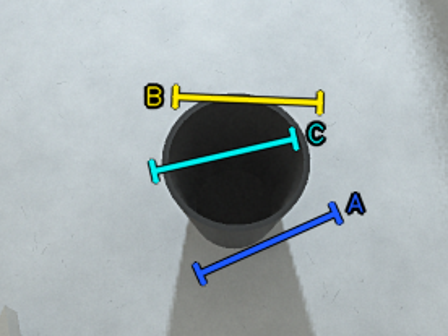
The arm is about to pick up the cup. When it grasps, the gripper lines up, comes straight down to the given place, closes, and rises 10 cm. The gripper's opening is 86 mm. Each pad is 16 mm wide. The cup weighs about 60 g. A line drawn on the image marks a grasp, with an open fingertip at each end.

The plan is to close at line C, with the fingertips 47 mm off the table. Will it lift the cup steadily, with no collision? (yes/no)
yes
